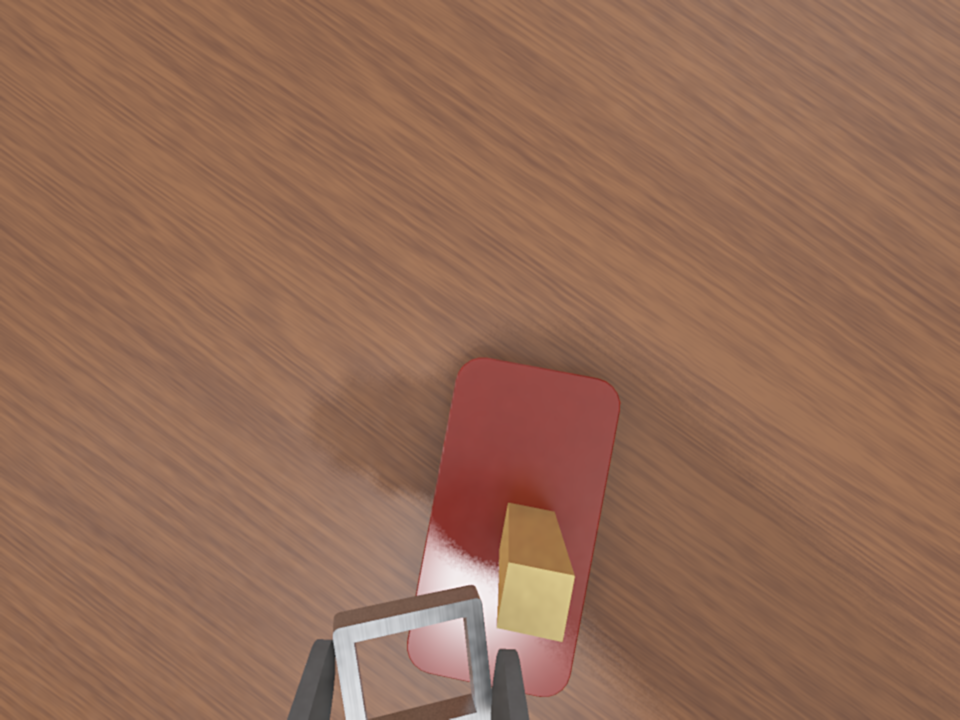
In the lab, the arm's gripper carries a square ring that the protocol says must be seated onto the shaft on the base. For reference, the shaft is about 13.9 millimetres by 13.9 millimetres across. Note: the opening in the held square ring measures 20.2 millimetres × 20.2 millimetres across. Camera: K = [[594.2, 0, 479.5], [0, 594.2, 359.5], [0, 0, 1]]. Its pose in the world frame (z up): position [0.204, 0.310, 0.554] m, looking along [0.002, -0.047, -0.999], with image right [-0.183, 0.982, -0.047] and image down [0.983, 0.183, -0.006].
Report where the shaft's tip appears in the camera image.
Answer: (535, 602)
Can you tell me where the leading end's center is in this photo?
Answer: (414, 660)
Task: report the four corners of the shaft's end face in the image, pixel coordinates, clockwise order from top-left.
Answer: (508, 562), (574, 575), (562, 641), (496, 628)
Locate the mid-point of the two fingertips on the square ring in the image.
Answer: (415, 665)
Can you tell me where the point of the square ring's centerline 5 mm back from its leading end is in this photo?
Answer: (417, 678)
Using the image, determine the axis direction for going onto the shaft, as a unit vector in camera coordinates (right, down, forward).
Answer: [0.05, 0.01, 1.00]
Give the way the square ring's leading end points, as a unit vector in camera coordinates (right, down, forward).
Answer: [-0.22, -0.17, 0.96]
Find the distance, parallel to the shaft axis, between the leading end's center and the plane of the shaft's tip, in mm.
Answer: 11.6 mm
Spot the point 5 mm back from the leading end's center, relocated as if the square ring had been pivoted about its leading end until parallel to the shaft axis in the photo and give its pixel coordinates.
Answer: (410, 674)
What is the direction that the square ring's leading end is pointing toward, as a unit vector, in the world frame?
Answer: [-0.13, -0.29, -0.95]
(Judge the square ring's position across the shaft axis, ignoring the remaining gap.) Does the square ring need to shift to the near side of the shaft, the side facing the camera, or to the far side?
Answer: near
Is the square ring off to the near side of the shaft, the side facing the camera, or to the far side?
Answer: far
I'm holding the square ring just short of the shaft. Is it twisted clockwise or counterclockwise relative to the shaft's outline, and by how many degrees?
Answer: Counterclockwise, 17 degrees.
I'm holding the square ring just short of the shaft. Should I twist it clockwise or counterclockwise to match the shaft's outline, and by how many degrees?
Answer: Clockwise, 17 degrees.
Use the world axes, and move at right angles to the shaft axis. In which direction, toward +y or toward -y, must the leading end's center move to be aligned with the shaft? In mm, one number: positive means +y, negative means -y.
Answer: 21.8
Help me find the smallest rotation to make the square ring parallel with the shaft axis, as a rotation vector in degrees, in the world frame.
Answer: [17, -7, 0]
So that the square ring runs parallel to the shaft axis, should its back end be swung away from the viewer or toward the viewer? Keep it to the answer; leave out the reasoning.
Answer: toward
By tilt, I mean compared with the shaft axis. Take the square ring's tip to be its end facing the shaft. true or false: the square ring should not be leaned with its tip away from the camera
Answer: false
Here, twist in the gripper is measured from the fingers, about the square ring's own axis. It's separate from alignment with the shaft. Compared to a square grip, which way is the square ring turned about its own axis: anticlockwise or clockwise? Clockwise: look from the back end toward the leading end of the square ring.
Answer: anticlockwise
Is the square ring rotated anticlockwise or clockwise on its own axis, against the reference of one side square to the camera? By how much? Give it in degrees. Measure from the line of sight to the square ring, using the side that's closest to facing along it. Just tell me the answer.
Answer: 2° clockwise
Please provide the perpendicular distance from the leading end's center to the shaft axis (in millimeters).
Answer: 24.4
